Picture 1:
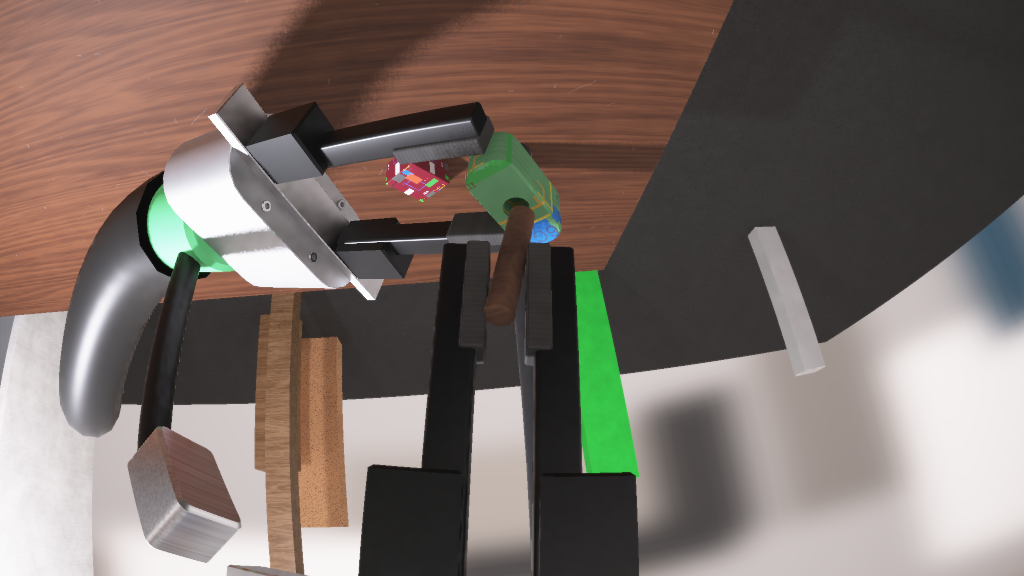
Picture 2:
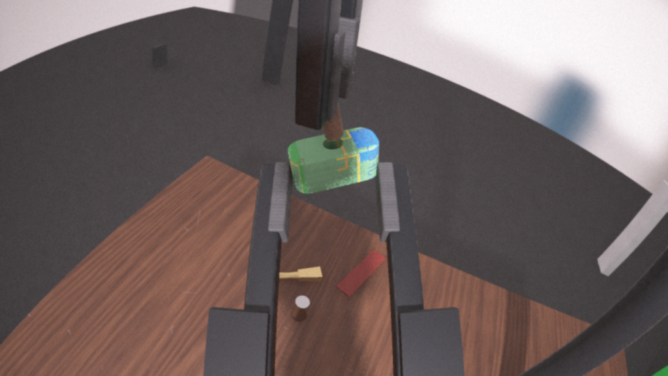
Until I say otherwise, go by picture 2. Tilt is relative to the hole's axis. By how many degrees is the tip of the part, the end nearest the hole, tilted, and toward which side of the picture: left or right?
6° to the right
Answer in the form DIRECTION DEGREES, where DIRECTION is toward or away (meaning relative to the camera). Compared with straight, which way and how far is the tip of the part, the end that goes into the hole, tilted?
away 6
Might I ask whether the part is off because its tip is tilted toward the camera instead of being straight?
No
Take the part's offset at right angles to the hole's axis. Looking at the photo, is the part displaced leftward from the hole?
No
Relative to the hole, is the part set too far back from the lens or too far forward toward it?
Too far back from the lens, 1.8 mm.
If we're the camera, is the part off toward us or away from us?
away from us
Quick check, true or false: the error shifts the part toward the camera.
False
